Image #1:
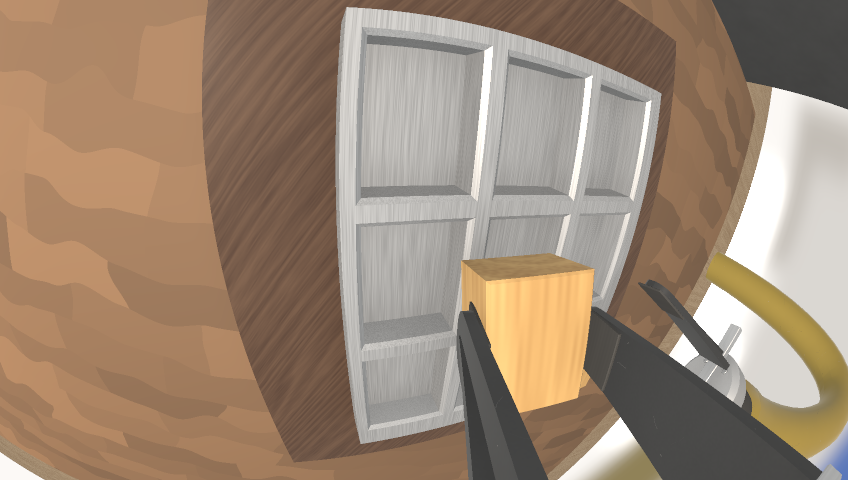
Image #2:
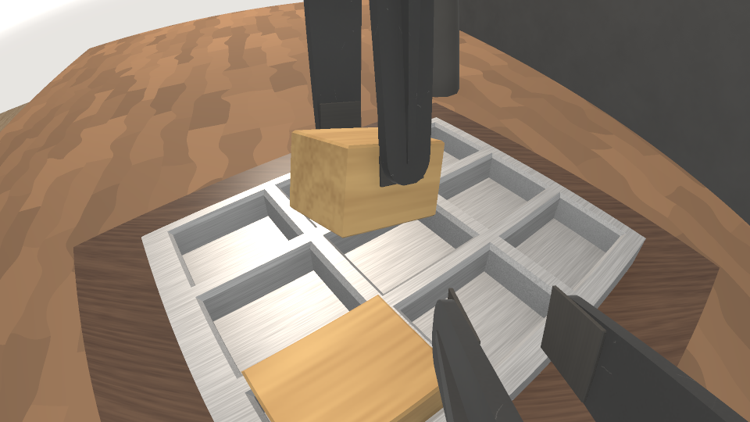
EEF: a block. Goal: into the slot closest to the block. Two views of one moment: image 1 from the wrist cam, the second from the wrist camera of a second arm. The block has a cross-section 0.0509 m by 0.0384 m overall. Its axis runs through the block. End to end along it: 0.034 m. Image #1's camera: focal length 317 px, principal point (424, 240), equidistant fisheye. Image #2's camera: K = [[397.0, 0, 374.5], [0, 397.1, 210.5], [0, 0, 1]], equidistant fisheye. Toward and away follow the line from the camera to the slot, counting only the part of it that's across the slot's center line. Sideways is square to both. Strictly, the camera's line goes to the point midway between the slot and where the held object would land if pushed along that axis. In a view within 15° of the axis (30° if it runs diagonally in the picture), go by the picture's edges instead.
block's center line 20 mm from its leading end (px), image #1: (525, 334)
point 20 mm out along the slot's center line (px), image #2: (403, 199)
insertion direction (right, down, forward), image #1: [-0.32, -0.40, 0.86]
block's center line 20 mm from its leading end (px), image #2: (366, 167)
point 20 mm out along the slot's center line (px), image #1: (548, 298)
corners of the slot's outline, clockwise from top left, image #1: (493, 221), (567, 218), (541, 313), (474, 329)

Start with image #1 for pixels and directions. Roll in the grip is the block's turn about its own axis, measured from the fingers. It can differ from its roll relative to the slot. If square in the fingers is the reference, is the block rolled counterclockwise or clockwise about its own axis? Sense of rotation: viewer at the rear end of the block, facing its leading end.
counterclockwise
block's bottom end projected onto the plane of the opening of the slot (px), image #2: (363, 231)
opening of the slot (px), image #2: (402, 235)

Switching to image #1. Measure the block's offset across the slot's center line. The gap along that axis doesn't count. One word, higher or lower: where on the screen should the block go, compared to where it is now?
higher
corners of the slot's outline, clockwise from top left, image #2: (328, 235), (416, 192), (474, 234), (383, 290)
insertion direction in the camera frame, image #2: [0.01, 0.77, 0.63]

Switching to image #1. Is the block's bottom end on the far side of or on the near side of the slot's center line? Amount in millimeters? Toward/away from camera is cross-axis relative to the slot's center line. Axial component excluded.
1.2 mm to the near side
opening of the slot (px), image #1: (521, 274)
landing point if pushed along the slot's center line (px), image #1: (493, 301)

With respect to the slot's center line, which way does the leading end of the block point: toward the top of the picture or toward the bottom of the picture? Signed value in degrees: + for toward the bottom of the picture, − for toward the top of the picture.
3

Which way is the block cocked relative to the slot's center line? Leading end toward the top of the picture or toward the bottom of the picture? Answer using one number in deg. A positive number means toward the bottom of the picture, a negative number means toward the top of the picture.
3
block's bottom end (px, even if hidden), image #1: (506, 315)

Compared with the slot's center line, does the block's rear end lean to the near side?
yes

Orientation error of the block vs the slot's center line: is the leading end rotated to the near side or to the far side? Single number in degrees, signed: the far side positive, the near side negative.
21

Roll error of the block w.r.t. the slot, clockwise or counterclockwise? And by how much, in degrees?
3 degrees counterclockwise

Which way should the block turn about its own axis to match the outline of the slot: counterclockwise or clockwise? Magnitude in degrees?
3 degrees clockwise
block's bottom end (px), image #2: (363, 212)
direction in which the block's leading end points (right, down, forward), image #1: [-0.11, -0.13, 0.99]

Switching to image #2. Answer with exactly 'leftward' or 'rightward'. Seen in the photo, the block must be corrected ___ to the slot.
rightward
